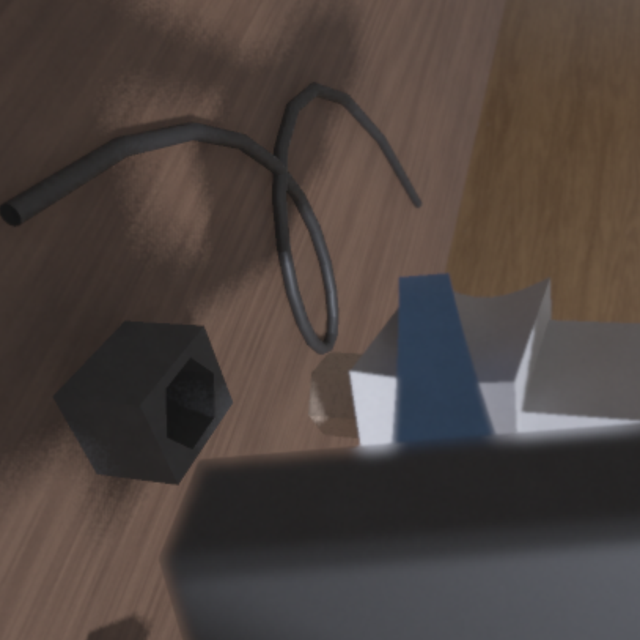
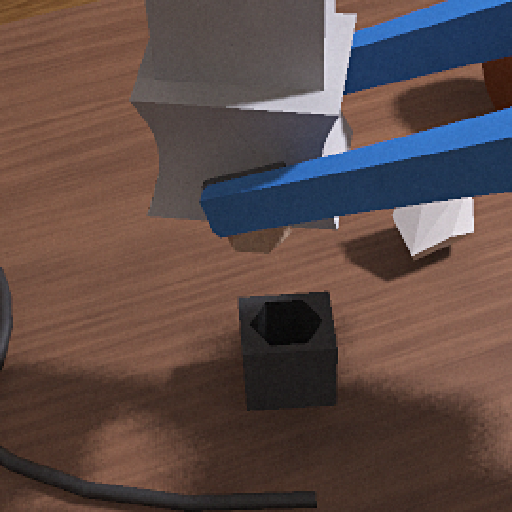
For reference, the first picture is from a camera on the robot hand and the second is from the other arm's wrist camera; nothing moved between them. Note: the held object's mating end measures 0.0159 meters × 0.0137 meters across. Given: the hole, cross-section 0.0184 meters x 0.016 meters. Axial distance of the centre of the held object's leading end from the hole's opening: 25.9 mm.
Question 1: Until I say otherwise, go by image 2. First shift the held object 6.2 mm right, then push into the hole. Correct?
Not yet. Turn the held object 11° counterclockwise, as seen from its tail end. Then make that move, and guide it straight in.
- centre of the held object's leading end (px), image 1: (324, 393)
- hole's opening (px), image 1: (191, 403)
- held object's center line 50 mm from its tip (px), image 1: (592, 413)
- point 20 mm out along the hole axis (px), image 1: (283, 412)
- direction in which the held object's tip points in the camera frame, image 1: [-0.95, -0.04, 0.30]
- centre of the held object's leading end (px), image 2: (256, 233)
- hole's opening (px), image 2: (286, 322)
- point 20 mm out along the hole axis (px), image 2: (284, 254)
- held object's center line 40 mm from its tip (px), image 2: (246, 59)
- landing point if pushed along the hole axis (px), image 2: (261, 323)
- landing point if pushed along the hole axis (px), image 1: (207, 383)
